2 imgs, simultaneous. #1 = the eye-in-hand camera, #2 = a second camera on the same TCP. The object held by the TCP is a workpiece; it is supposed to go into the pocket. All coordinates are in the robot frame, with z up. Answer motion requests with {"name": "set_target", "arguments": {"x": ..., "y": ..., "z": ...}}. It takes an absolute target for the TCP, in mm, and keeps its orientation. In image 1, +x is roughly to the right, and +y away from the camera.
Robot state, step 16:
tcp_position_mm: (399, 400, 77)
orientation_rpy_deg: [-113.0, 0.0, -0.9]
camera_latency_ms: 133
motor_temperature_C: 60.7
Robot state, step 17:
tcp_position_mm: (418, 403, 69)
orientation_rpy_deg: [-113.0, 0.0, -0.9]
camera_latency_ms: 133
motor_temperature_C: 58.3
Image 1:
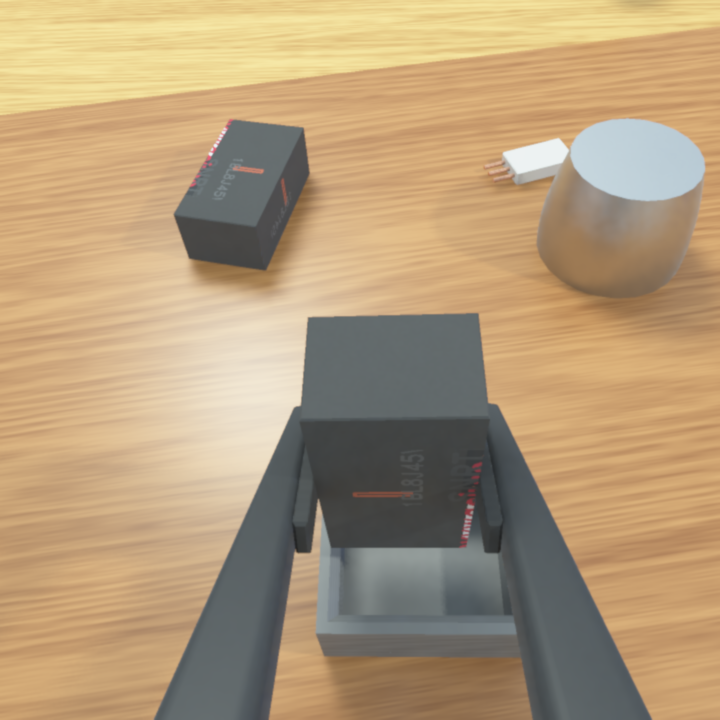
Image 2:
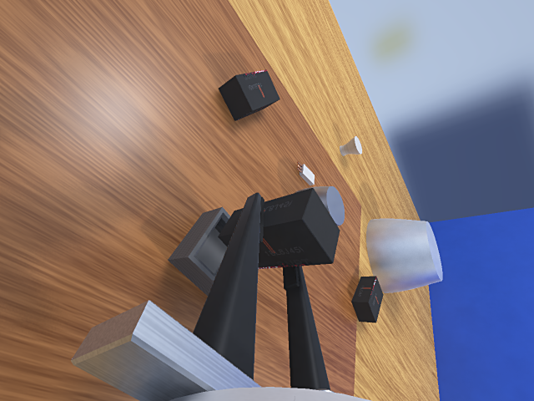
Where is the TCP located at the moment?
(418, 403, 69)
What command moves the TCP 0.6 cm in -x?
{"name": "set_target", "arguments": {"x": 412, "y": 403, "z": 69}}
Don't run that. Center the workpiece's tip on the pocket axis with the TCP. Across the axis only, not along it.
{"name": "set_target", "arguments": {"x": 423, "y": 397, "z": 69}}
